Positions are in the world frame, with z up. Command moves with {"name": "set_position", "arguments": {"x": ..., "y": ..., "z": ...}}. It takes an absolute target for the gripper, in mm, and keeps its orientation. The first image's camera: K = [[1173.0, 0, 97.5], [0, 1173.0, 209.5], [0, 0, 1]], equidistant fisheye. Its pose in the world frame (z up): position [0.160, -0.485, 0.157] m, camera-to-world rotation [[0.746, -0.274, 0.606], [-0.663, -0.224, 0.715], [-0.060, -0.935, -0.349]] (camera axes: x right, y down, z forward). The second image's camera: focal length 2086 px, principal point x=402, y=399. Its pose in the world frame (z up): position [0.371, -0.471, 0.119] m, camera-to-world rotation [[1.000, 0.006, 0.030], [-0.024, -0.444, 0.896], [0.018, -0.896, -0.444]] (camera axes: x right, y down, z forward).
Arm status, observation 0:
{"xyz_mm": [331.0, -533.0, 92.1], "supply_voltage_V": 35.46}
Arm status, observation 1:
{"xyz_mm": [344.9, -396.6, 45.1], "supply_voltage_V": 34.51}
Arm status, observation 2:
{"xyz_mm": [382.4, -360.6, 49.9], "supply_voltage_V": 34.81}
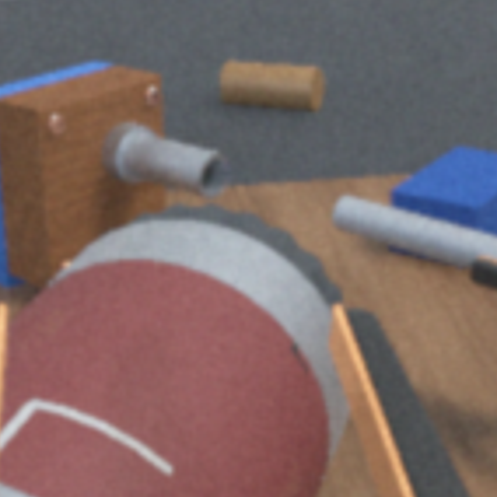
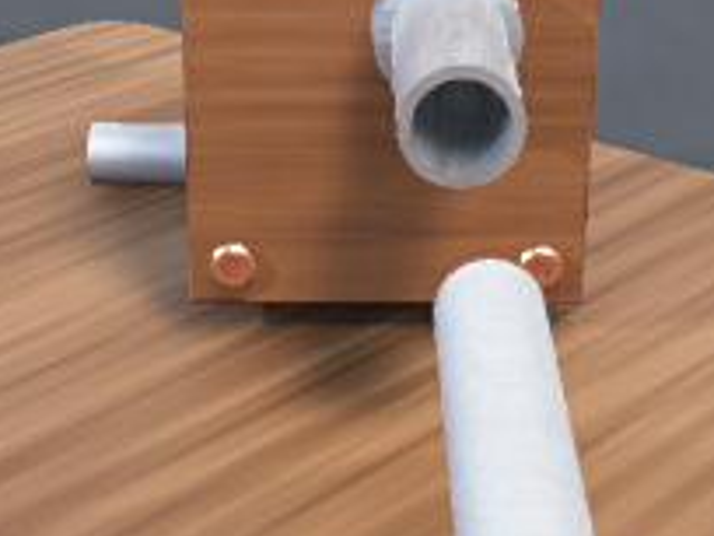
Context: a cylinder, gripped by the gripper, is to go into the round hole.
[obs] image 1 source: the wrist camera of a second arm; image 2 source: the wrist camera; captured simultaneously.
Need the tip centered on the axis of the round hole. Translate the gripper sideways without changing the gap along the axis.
{"name": "set_position", "arguments": {"x": 382.4, "y": -360.6, "z": 49.9}}
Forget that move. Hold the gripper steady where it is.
{"name": "set_position", "arguments": {"x": 382.4, "y": -360.6, "z": 49.9}}
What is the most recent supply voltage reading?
34.81 V
